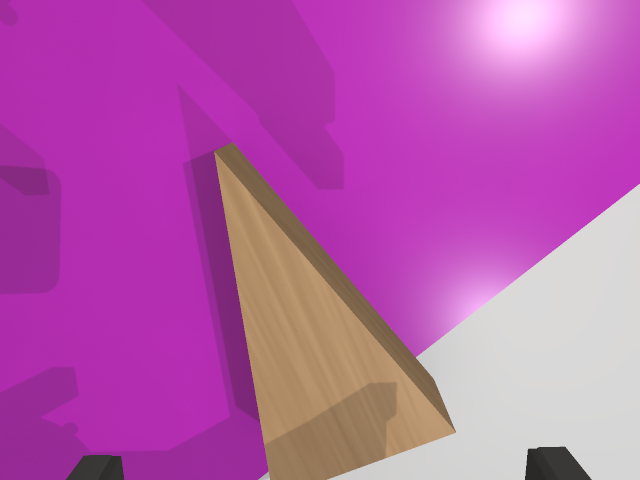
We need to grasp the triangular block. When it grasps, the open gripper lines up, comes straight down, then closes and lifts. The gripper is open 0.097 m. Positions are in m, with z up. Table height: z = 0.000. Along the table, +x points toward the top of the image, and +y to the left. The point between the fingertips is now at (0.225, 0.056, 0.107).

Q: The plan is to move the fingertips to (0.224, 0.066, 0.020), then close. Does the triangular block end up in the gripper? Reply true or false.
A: true
